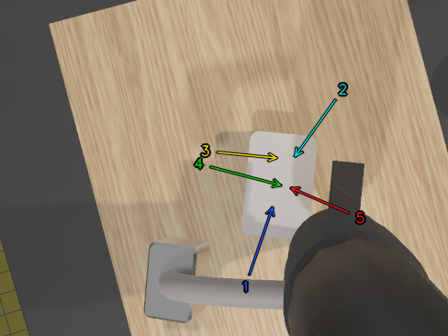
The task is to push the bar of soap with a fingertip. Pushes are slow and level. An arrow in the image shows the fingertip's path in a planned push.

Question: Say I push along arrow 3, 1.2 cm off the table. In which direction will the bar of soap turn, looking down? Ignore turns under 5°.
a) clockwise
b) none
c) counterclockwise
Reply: a
